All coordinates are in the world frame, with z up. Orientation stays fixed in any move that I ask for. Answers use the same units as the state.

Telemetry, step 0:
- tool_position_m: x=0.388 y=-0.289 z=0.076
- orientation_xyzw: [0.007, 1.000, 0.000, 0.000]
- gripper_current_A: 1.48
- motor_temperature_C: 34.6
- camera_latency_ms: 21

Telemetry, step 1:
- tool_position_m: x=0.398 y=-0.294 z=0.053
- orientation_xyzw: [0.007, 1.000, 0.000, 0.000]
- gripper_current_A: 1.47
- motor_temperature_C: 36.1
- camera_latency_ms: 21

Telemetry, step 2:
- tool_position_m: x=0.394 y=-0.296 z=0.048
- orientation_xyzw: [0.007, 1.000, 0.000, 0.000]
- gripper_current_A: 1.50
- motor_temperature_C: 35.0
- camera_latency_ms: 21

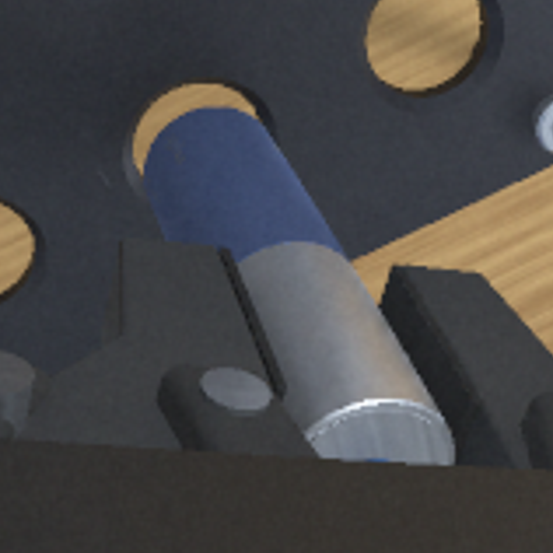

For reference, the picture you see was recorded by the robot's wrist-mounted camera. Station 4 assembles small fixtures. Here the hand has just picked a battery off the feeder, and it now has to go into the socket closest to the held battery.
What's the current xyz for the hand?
x=0.394 y=-0.296 z=0.048
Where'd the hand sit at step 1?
x=0.398 y=-0.294 z=0.053
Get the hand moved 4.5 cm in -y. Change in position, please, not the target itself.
x=0.000 y=-0.045 z=0.000
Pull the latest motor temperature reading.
35.0 C
